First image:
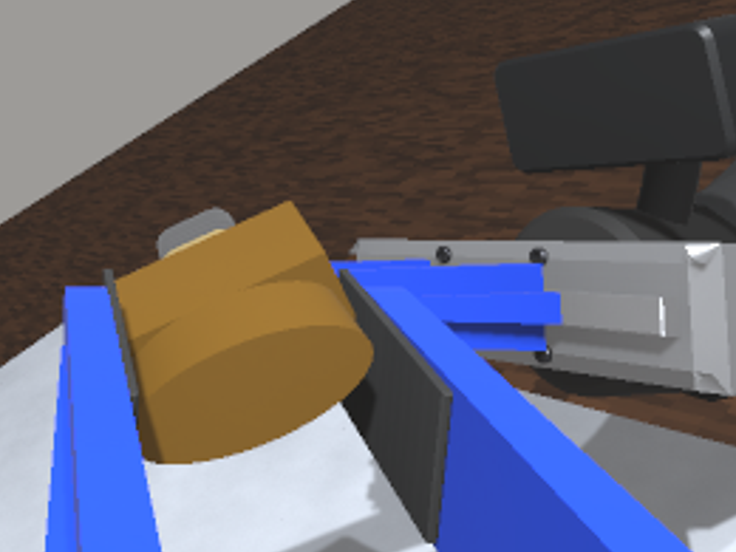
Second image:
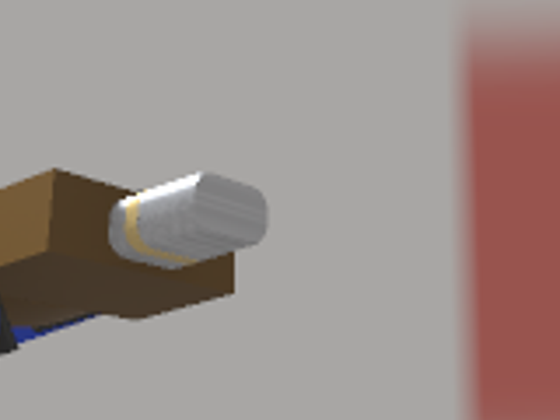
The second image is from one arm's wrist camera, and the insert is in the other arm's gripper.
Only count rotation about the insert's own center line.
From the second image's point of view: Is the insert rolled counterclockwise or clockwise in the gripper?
clockwise
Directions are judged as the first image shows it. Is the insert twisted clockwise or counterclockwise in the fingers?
counterclockwise
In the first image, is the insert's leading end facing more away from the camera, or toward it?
away
